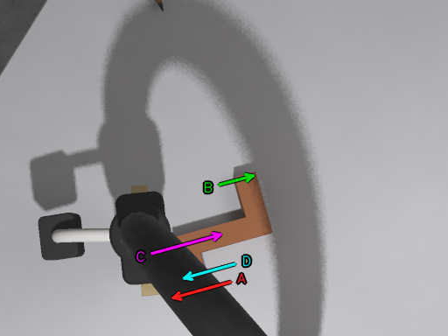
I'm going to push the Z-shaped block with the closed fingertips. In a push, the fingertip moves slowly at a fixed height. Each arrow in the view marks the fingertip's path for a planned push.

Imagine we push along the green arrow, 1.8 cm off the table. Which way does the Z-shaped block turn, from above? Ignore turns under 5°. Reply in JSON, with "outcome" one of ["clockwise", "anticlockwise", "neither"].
{"outcome": "clockwise"}
